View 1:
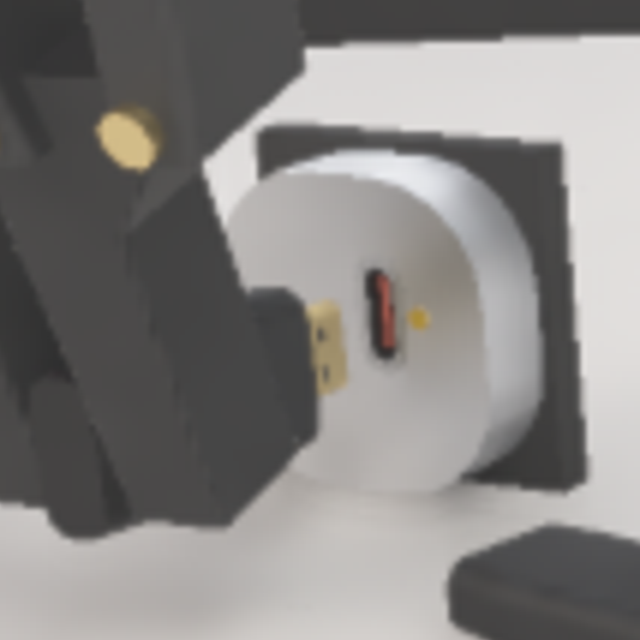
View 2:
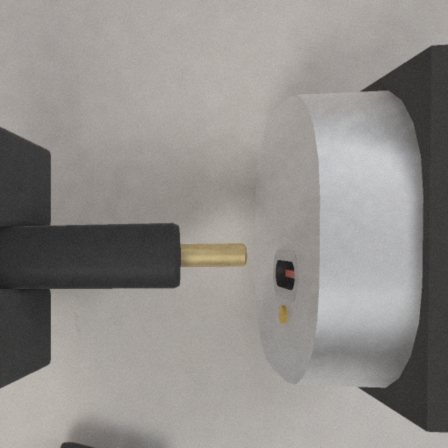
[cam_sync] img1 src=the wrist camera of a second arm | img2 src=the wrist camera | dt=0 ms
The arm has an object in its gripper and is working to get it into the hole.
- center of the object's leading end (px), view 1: (335, 342)
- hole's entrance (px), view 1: (381, 314)
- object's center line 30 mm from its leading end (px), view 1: (105, 444)
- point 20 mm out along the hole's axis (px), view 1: (235, 376)
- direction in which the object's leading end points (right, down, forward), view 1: [0.45, -0.25, 0.85]
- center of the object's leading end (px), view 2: (241, 255)
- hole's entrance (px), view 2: (284, 274)
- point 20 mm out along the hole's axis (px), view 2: (97, 273)
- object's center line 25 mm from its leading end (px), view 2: (19, 257)
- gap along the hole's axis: 4 mm
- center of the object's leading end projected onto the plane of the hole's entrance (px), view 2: (281, 255)
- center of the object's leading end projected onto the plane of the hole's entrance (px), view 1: (364, 330)

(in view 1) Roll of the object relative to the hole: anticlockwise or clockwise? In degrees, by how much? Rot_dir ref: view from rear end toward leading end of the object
anticlockwise, 2°

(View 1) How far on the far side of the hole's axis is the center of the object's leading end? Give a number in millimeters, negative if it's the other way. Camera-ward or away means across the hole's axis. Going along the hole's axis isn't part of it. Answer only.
3

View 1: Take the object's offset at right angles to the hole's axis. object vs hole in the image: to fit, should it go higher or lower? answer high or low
high

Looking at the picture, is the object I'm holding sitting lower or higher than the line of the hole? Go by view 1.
lower

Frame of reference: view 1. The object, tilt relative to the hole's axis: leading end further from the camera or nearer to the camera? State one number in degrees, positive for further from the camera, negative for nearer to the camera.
0
